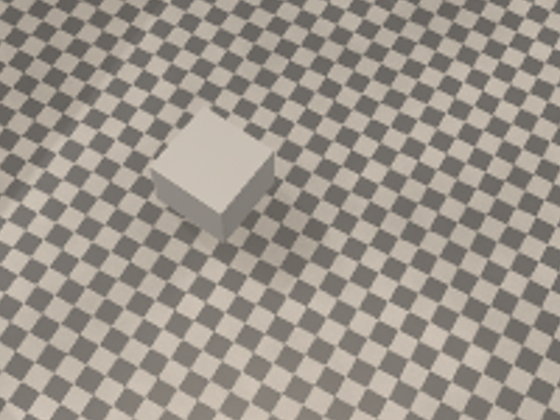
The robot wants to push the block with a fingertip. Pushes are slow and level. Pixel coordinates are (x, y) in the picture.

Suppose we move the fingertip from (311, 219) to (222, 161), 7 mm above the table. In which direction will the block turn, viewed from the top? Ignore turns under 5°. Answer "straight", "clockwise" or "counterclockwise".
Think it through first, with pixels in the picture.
In the picture, it goes mostly left.
The center of mass is at (213, 175). Projected to the push's height, it's at (214, 181).
The push's line passes above the center of mass.
Pushing left, above the center of mass, turns it counterclockwise.
Answer: counterclockwise
